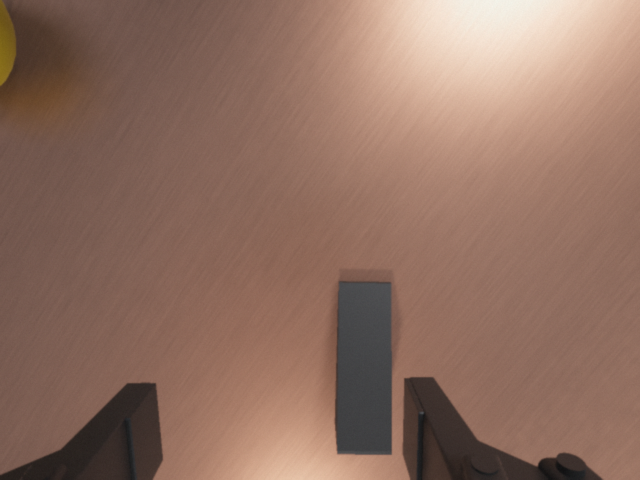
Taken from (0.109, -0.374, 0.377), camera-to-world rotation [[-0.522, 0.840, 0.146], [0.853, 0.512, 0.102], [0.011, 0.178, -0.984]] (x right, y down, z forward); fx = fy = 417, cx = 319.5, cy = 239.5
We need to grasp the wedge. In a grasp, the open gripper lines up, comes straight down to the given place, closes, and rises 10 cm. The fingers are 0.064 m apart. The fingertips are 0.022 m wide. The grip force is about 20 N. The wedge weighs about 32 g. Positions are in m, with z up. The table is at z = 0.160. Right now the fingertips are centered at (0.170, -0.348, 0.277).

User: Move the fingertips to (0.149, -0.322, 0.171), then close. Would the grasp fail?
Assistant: Yes

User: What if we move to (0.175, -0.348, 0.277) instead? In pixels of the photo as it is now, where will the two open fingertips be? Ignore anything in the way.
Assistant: (151, 436) and (392, 430)

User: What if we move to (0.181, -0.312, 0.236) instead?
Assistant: (272, 421) and (444, 417)

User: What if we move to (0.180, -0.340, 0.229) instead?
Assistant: (212, 373) and (380, 369)
